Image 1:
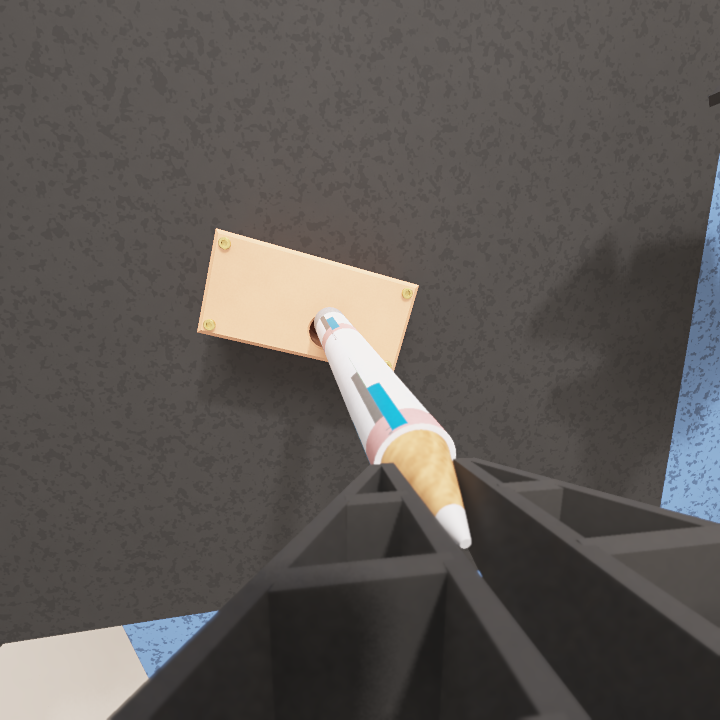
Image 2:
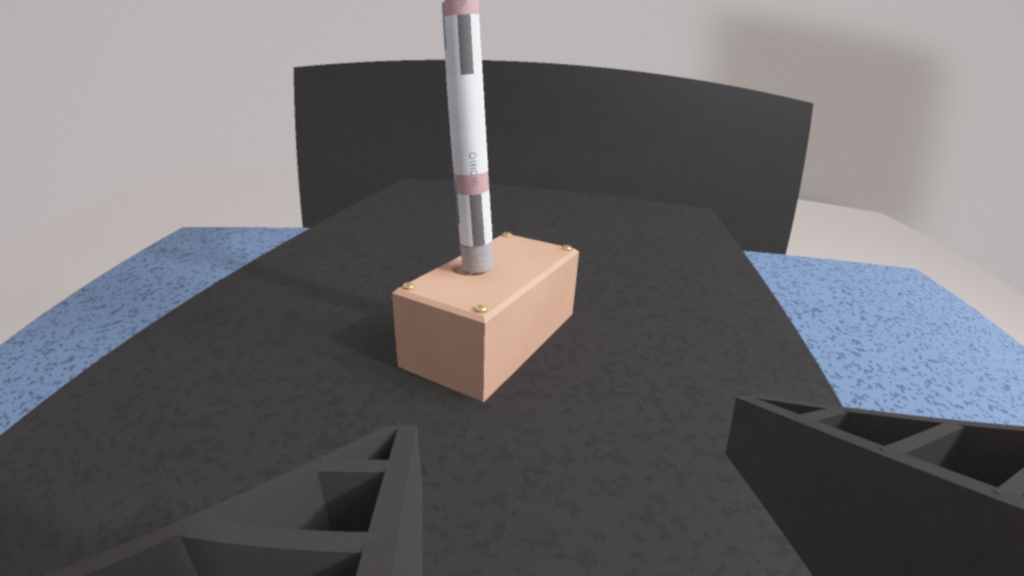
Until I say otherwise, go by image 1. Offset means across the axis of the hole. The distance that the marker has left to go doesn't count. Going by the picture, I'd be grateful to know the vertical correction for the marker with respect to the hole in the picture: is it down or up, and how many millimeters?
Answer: Down, 5 mm

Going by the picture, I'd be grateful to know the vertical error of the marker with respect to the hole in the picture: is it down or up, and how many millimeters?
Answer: Up, 5 mm

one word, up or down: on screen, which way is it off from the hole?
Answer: up

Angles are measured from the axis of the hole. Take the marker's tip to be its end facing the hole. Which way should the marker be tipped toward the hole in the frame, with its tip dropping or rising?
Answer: dropping

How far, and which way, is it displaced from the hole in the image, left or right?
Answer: 2 mm right

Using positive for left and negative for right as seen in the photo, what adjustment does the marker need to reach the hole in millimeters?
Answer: +2 mm

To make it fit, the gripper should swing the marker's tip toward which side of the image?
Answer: Right

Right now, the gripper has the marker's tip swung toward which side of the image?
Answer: Left

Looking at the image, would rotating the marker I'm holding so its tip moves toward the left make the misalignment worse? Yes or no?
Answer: Yes
